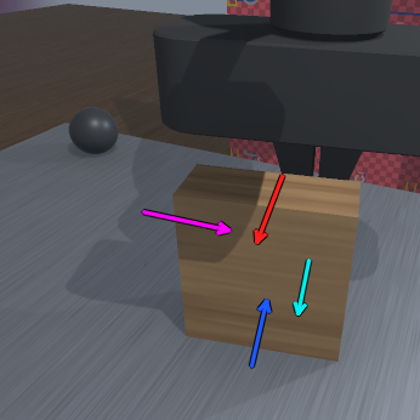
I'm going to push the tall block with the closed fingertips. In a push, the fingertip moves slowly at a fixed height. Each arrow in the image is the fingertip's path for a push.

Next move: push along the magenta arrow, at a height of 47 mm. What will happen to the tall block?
It slides along with almost no turn.
